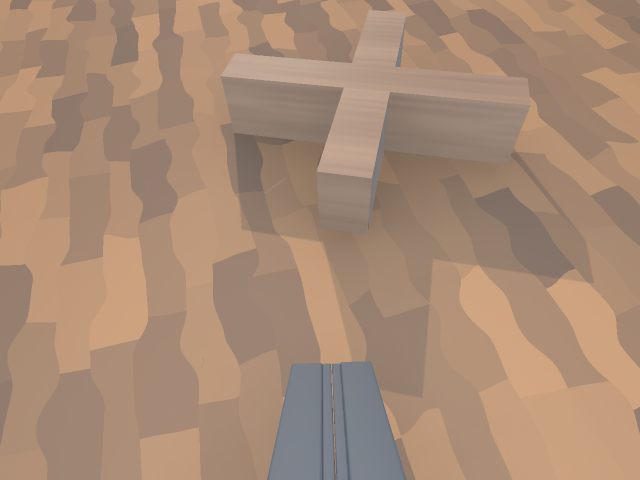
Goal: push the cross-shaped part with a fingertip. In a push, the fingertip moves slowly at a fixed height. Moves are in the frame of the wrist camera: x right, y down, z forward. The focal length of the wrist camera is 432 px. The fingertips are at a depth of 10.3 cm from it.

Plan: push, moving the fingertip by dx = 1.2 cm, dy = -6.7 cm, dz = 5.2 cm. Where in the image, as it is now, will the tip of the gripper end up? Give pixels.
[361, 147]

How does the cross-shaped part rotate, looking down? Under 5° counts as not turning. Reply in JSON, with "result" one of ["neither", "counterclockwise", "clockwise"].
{"result": "neither"}

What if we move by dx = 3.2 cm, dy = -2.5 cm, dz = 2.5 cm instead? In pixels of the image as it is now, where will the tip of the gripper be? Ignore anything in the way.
[436, 269]

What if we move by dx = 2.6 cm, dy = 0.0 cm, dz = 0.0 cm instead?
[442, 382]

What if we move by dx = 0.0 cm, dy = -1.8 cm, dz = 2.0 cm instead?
[330, 294]
